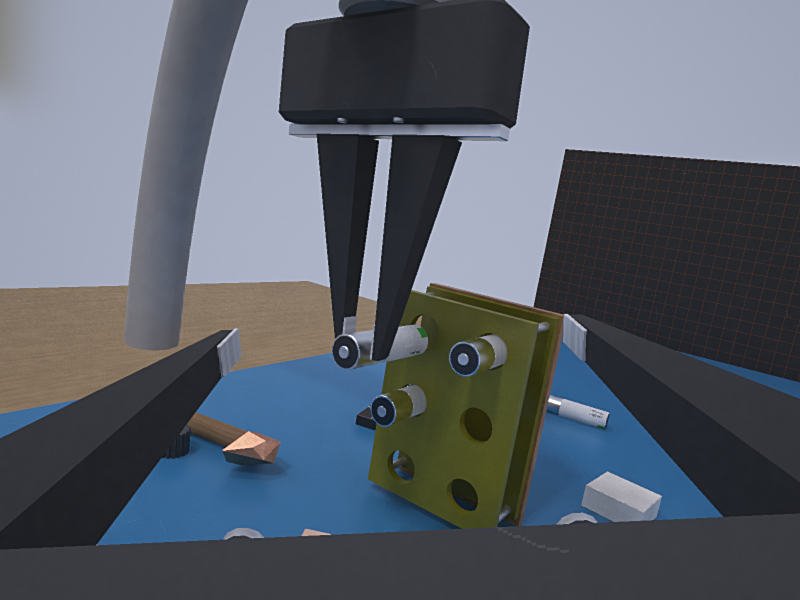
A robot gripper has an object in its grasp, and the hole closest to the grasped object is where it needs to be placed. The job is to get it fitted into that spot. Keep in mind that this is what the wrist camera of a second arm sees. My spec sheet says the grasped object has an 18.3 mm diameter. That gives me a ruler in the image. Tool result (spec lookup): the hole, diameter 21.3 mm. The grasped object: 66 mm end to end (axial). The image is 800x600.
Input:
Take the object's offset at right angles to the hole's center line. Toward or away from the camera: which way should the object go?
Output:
Toward the camera
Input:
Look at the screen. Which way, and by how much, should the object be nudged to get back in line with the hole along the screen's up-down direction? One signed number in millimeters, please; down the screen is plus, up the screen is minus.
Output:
-4.1 mm
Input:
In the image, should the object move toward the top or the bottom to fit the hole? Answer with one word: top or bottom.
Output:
top
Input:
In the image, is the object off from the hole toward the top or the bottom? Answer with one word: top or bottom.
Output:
bottom
